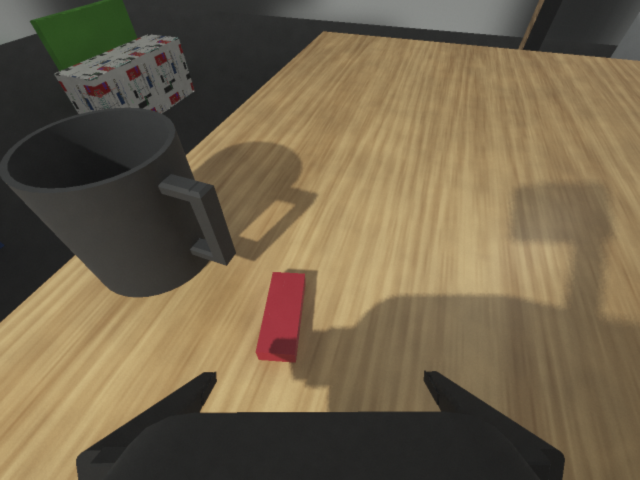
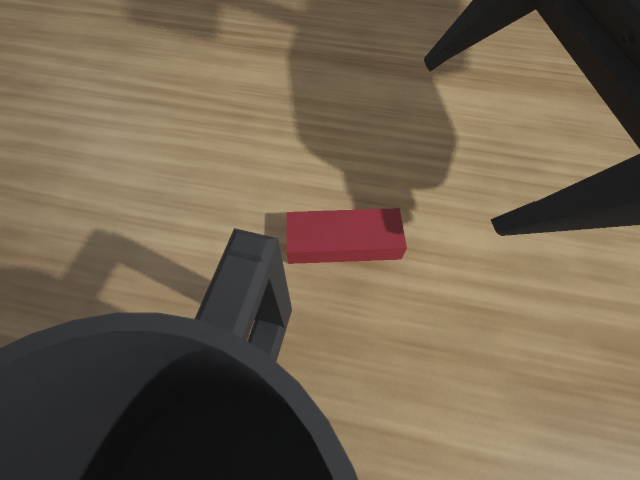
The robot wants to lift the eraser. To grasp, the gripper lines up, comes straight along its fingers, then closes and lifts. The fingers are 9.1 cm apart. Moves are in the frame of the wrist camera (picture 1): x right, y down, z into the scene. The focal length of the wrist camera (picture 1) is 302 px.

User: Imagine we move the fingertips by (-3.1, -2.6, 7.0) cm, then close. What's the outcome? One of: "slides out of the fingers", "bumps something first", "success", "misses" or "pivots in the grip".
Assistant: success

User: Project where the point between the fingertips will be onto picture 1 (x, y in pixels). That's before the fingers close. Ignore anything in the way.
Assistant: (274, 290)

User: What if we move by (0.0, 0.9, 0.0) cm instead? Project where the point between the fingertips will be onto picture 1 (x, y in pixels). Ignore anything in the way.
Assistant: (320, 395)

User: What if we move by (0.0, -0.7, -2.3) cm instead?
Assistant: (320, 384)

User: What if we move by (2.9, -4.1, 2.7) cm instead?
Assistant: (374, 274)

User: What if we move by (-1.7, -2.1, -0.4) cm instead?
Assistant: (280, 330)

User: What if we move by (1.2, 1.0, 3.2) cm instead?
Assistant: (341, 366)

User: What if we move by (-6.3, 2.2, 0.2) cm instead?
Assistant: (179, 422)
